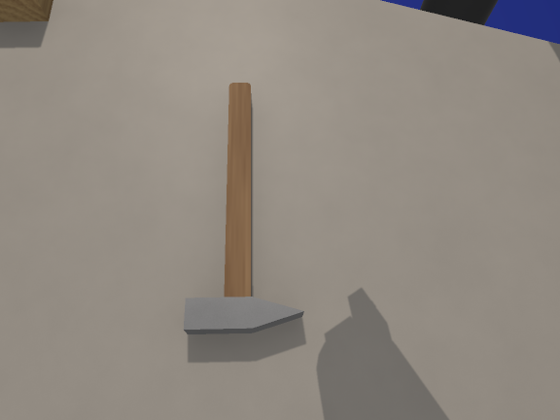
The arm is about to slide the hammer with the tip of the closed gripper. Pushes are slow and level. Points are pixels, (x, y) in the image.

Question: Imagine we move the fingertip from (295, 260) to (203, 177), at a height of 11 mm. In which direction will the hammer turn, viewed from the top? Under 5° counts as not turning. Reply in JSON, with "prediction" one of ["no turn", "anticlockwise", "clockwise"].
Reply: {"prediction": "anticlockwise"}
